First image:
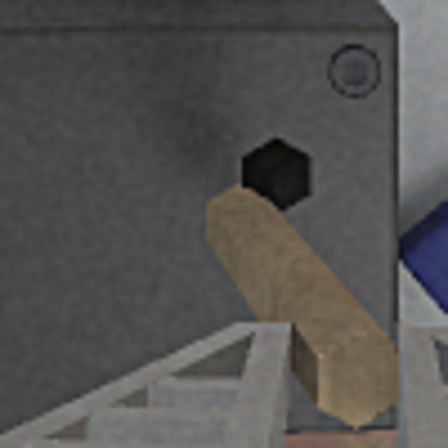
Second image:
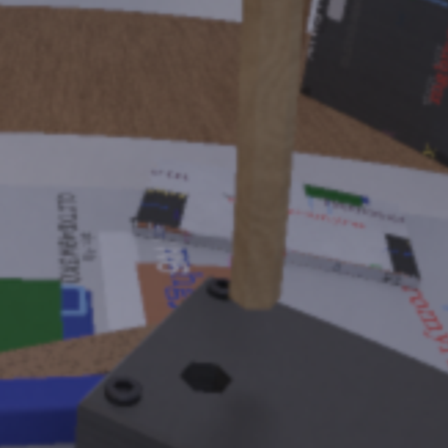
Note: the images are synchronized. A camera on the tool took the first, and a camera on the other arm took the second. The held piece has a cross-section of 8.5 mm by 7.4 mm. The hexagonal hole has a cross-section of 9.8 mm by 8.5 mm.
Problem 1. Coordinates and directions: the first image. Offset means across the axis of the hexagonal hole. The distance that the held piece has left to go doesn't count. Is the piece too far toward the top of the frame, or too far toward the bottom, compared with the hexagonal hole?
Too far toward the bottom
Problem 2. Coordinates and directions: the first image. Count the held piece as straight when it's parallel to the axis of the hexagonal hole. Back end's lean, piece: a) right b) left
a
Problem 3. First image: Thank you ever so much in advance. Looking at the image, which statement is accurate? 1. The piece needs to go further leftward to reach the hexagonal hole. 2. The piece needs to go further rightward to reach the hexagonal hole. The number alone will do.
2
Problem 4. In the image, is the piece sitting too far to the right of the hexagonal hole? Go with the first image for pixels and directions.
No
